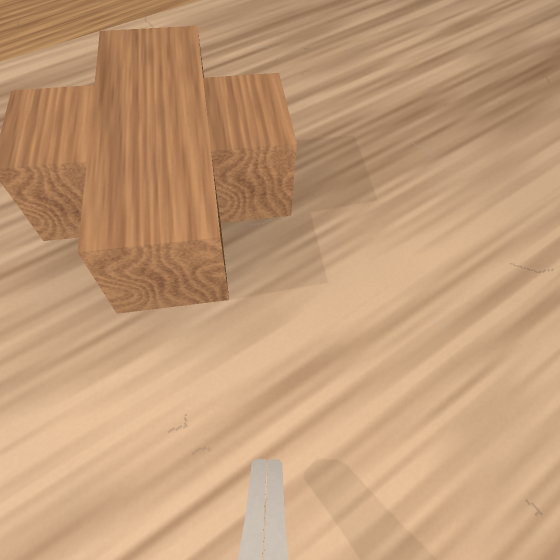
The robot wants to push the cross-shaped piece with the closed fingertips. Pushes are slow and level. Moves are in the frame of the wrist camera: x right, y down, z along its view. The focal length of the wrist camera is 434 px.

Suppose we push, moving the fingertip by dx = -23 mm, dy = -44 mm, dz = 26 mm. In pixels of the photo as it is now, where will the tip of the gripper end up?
[173, 237]

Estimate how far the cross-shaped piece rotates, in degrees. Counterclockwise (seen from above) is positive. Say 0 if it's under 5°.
0

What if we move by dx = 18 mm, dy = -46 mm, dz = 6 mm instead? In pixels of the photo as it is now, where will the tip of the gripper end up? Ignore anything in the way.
[361, 218]
